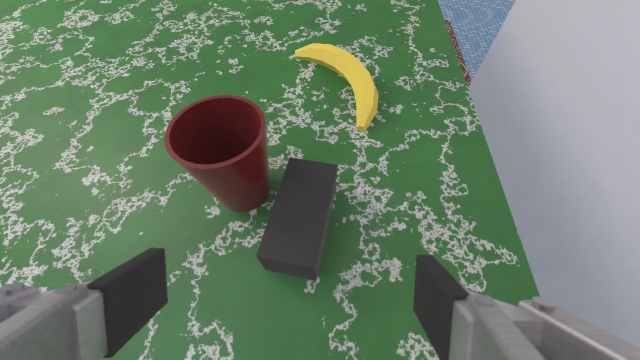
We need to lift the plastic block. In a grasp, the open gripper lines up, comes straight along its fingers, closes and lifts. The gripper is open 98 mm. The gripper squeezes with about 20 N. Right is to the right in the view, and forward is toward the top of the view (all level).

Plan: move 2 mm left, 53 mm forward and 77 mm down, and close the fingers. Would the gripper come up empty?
Yes

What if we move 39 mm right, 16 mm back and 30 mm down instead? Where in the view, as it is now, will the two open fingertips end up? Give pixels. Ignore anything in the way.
(272, 328) and (489, 335)

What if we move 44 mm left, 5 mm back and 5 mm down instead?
(63, 293) and (303, 300)

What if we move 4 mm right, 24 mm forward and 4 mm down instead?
(196, 223) and (410, 228)
